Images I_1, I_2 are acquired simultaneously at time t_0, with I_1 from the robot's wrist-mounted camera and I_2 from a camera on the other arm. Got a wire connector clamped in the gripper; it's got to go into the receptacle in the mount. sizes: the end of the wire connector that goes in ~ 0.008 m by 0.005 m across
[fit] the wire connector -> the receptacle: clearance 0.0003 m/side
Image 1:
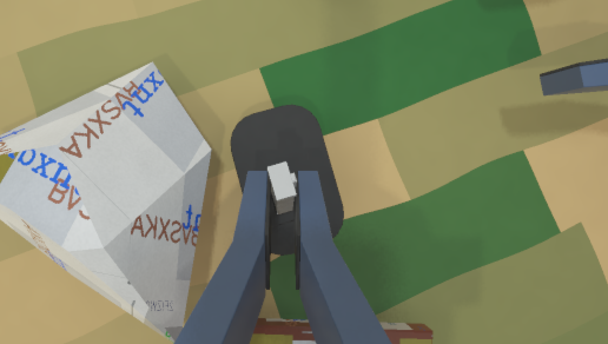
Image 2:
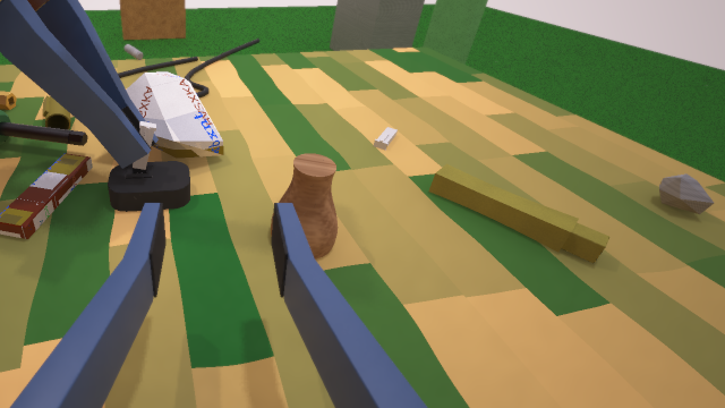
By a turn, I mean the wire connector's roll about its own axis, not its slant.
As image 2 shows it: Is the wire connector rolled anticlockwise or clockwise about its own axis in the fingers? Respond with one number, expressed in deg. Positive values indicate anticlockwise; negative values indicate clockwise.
16

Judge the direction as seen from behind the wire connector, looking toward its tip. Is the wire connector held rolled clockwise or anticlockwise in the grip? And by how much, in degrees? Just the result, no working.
16° anticlockwise

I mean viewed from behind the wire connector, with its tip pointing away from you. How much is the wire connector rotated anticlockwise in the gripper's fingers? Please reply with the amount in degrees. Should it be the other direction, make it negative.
16

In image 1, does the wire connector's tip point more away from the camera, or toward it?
Away
